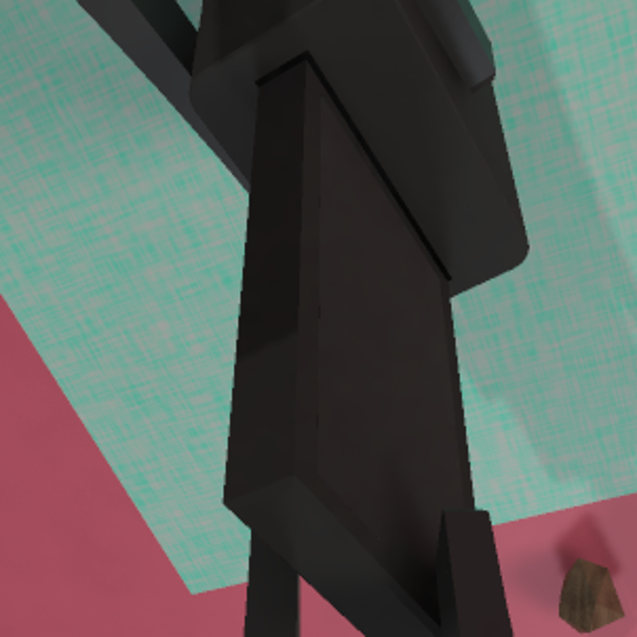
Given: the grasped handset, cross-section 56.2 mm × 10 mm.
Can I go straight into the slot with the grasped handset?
Yes. It's lined up and straight, so guide it straight in.

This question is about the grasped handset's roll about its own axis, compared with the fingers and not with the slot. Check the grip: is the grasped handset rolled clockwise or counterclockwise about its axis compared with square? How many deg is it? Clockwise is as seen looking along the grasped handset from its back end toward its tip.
Counterclockwise, 31.1°
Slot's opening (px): x=362, y=189
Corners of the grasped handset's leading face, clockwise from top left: x=266, y=86, x=304, y=64, x=442, y=279, x=408, y=295
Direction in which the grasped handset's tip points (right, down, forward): [-0.01, -0.77, 0.64]
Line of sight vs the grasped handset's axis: 33.1°

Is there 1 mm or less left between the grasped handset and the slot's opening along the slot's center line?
Yes
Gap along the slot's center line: 0 mm
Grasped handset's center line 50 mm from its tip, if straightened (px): x=371, y=365
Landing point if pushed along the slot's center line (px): x=361, y=190
